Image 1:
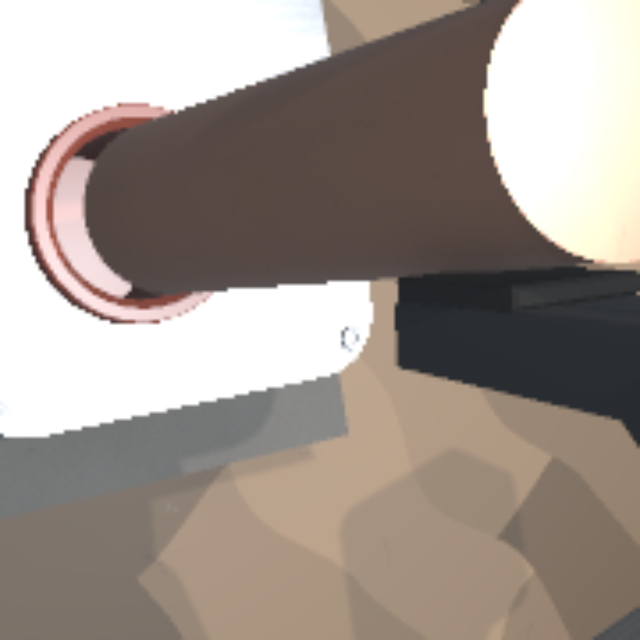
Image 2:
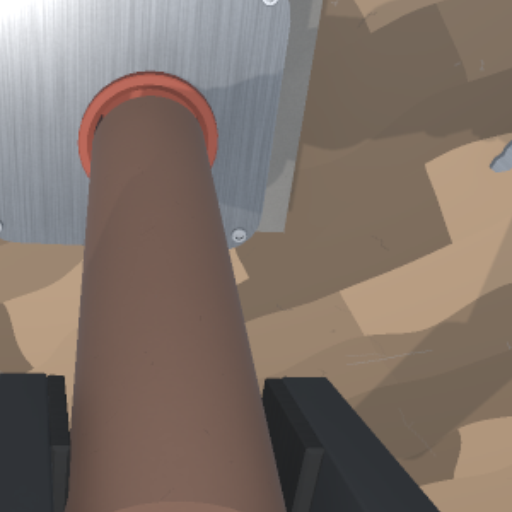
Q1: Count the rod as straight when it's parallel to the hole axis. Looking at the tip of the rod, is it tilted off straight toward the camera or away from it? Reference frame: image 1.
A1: Away
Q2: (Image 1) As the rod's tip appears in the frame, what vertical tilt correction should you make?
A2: Tip tilted down
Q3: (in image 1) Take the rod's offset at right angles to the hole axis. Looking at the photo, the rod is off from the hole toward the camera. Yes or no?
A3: No
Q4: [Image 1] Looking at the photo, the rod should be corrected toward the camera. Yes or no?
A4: Yes
